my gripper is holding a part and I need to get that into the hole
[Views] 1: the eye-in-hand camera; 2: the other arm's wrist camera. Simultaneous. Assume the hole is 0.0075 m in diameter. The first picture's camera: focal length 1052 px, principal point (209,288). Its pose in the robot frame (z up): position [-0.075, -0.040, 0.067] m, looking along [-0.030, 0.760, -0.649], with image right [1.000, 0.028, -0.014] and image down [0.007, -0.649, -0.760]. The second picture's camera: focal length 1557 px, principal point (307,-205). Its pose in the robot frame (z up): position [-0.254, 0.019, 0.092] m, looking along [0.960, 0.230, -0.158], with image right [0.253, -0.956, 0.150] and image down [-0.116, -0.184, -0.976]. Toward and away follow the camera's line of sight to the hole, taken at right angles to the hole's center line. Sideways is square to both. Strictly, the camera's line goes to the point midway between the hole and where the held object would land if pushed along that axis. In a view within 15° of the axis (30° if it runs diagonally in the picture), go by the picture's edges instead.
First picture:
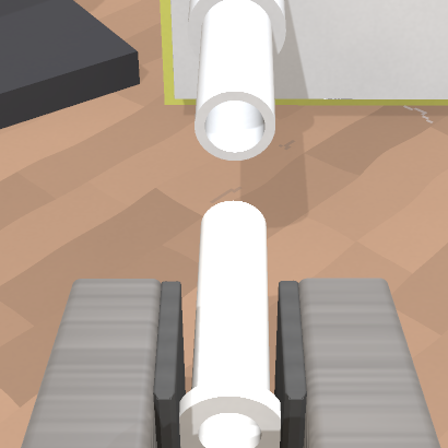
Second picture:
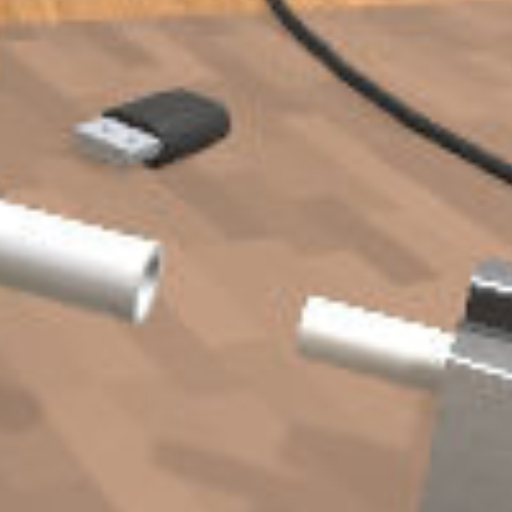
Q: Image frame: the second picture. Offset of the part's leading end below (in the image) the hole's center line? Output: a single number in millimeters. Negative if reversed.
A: 0
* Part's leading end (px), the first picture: (233,227)
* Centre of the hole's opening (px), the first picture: (234,126)
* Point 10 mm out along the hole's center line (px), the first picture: (234,172)
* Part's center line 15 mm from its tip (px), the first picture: (231,320)
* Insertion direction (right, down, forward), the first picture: [0.03, -0.65, 0.76]
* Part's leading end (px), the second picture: (305,326)
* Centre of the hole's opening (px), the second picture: (148,284)
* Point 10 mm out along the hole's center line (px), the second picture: (223,304)
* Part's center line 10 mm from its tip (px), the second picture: (382,347)
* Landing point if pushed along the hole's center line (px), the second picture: (149,283)
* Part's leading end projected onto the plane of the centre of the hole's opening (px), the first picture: (235,126)
